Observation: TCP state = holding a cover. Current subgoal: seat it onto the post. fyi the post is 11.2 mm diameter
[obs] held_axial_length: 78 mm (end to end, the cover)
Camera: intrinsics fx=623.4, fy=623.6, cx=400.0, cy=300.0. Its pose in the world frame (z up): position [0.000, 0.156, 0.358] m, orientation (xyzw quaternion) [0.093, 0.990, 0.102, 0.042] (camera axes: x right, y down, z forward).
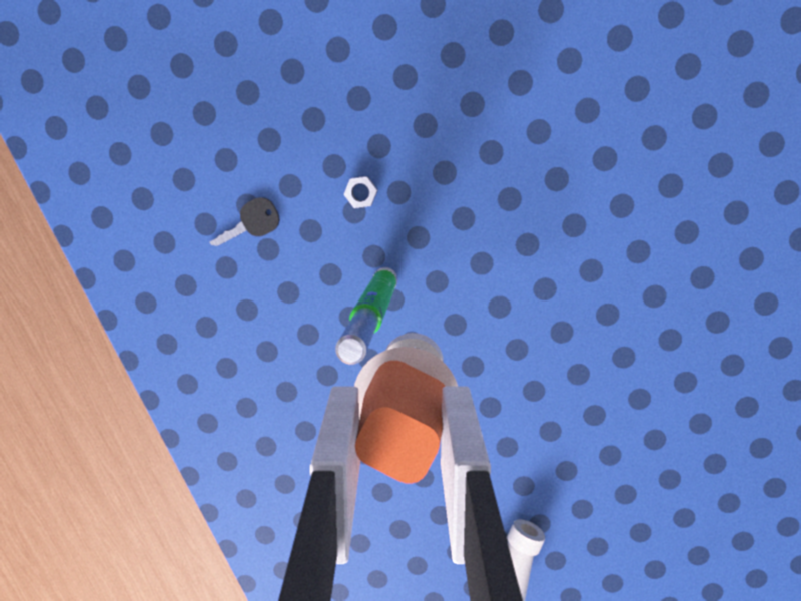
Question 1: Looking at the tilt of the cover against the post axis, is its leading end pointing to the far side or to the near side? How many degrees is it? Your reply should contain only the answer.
far side, 5°
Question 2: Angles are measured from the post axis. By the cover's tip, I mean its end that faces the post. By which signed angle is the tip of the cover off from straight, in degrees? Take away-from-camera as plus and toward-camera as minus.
+5°
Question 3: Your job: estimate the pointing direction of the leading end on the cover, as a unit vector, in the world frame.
[0.02, 0.08, -1.00]
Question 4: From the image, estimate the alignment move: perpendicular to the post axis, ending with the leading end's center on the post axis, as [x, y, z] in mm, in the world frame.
[22.9, -3.9, 0.0]
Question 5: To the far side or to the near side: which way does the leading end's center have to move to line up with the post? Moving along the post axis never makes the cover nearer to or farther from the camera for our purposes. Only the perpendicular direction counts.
far side
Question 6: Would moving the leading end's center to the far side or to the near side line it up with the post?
far side
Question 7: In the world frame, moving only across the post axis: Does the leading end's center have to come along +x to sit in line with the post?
yes
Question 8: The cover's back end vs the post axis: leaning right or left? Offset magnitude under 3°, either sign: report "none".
none
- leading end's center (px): (413, 362)
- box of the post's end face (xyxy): [338, 338, 362, 361]
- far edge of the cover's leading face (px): (403, 390)
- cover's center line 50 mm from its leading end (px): (404, 406)
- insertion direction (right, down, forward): [0.06, -0.21, 0.98]
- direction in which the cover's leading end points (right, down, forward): [0.06, -0.13, 0.99]
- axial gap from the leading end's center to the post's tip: 14.7 mm
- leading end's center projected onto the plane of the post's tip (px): (414, 349)
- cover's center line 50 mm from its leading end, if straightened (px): (404, 422)
